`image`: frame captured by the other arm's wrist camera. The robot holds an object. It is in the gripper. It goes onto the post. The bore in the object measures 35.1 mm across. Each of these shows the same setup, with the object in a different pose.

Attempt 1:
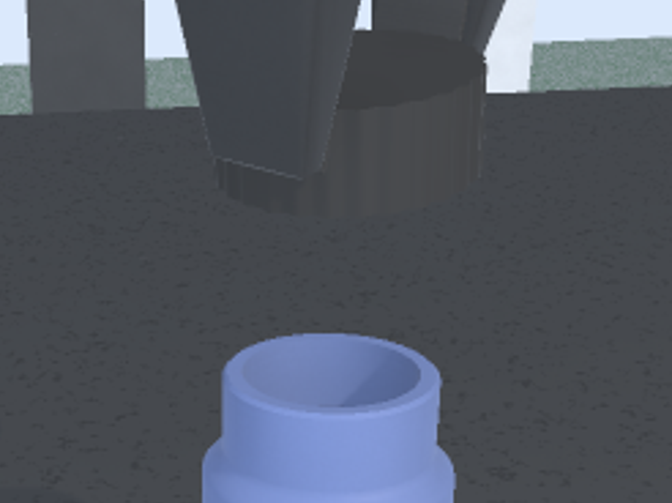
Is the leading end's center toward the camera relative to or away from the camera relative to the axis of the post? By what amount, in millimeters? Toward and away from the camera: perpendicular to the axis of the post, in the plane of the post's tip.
Away, 8.2 mm
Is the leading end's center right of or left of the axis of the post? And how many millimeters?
Right, 1.1 mm
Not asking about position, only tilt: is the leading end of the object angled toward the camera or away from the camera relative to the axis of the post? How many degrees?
Away, 5.2°
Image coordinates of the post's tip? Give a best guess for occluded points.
(330, 371)
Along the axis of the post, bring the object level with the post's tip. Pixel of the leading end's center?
(338, 351)

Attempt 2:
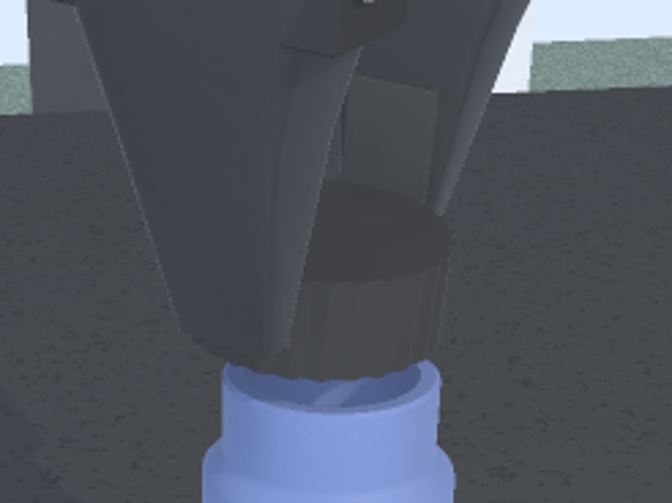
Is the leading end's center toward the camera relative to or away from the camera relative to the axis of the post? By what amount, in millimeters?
Away, 1.5 mm
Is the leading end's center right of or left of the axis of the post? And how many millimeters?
Left, 3.5 mm
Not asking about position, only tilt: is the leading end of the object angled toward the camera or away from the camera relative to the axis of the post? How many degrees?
Away, 5.0°
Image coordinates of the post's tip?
(330, 371)
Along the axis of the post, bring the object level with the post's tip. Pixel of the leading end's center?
(308, 366)

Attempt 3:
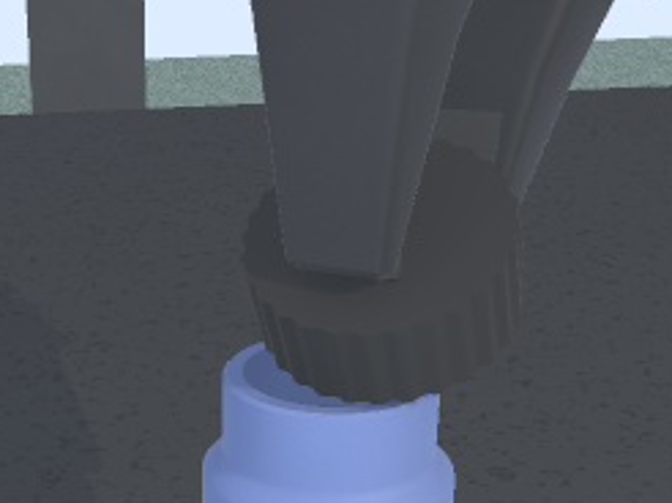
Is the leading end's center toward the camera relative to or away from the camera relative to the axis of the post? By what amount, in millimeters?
Away, 2.8 mm
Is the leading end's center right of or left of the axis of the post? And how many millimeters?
Right, 8.3 mm
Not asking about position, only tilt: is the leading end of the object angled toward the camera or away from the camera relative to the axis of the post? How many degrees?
Away, 27.7°
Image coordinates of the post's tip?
(330, 371)
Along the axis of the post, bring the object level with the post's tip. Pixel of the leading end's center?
(385, 366)

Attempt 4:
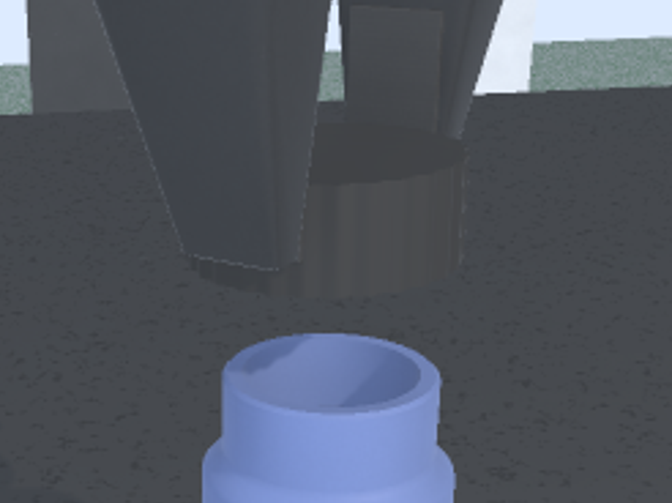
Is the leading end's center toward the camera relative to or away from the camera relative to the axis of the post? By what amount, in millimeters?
Toward, 4.6 mm
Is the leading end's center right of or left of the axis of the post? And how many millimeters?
Left, 1.8 mm
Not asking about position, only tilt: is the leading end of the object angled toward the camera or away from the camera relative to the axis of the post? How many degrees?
Toward, 1.8°
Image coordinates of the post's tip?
(330, 371)
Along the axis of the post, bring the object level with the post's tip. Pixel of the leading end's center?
(318, 382)

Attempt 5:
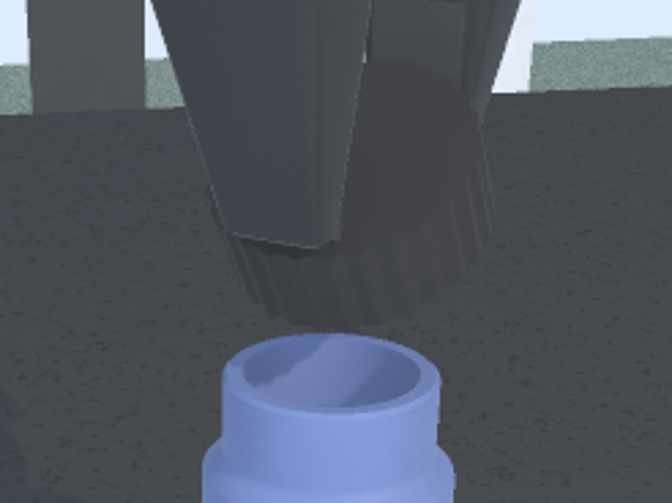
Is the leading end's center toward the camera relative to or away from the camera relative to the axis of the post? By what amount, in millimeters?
Away, 5.9 mm
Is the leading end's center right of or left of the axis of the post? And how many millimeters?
Right, 3.4 mm
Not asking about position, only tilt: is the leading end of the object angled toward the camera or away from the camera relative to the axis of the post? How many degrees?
Away, 28.9°
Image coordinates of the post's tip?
(330, 371)
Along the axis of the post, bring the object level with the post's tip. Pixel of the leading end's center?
(353, 357)

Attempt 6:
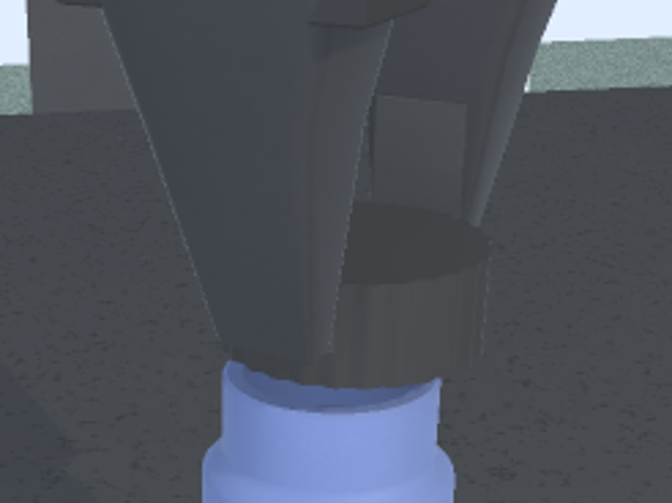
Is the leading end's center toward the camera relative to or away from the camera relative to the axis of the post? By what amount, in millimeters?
Toward, 1.0 mm
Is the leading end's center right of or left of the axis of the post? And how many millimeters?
Right, 2.6 mm
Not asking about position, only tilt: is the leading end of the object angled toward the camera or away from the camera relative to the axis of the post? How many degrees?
0.0°
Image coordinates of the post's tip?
(330, 371)
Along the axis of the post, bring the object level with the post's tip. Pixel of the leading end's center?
(347, 374)

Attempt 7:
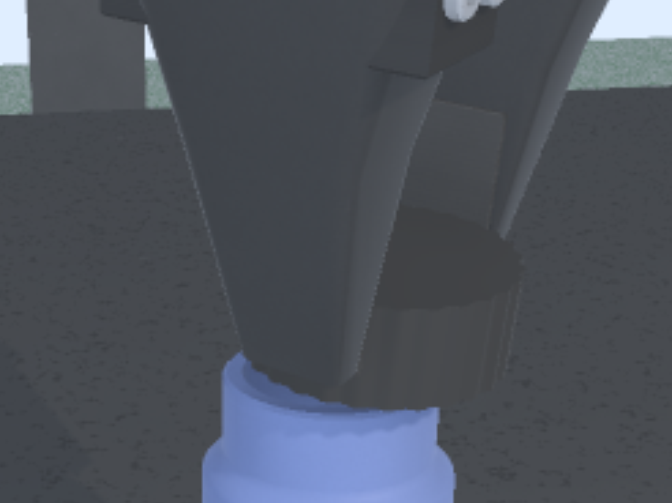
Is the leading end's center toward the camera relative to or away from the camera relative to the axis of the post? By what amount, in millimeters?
Toward, 4.2 mm
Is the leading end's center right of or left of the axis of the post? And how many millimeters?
Right, 5.9 mm
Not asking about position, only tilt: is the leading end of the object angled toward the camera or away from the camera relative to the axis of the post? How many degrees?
Away, 4.2°
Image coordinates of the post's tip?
(330, 371)
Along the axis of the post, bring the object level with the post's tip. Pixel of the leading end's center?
(369, 383)

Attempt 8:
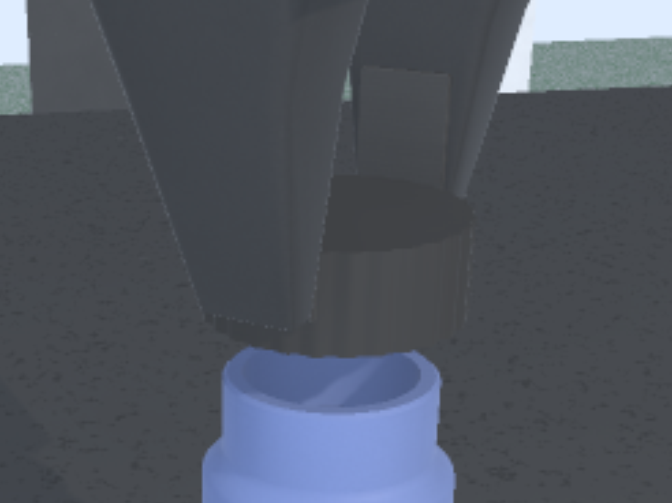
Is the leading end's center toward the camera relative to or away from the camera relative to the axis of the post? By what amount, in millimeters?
0.0 mm
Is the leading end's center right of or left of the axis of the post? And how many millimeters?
0.0 mm
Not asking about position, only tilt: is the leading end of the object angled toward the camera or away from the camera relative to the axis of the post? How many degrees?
0.0°
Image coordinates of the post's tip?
(330, 371)
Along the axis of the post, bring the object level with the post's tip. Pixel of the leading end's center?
(330, 371)
